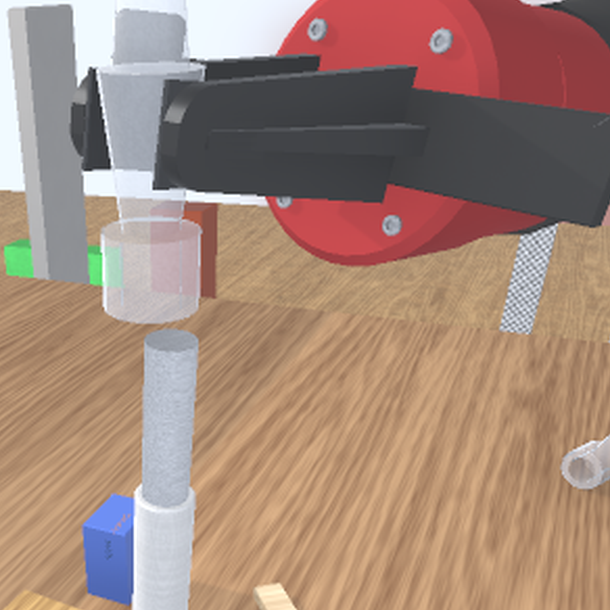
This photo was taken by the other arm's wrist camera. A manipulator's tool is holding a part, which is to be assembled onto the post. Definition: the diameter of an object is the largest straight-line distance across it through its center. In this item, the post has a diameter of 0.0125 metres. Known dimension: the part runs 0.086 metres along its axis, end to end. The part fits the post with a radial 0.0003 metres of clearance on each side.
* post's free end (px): [171, 340]
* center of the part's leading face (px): [151, 306]
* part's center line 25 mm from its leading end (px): [150, 188]
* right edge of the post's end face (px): [198, 340]
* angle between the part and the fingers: 97°
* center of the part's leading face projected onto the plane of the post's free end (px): [150, 344]

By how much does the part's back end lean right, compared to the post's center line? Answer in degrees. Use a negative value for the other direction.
-2

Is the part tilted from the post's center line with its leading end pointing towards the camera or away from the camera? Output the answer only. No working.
towards

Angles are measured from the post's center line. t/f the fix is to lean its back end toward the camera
true

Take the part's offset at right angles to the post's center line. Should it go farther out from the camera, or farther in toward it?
Farther out from the camera, 2.5 mm.
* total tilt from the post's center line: 3°
